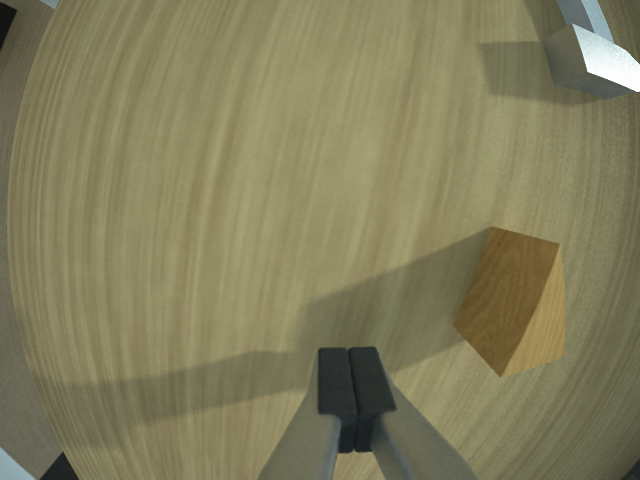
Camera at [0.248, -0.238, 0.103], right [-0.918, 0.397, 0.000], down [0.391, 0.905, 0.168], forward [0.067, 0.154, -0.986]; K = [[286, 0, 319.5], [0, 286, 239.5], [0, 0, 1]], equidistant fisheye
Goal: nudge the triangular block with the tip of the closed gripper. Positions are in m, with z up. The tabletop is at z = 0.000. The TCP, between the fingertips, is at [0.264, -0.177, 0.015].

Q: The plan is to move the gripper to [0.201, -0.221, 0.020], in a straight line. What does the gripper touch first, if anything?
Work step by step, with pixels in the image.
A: Path of the gripper's tip: [346, 367] to [475, 186]
Height above the table: 0.015 m to 0.020 m
Nothing is in the way.
Answer: Nothing

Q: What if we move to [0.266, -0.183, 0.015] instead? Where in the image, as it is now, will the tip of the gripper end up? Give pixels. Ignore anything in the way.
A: [334, 356]
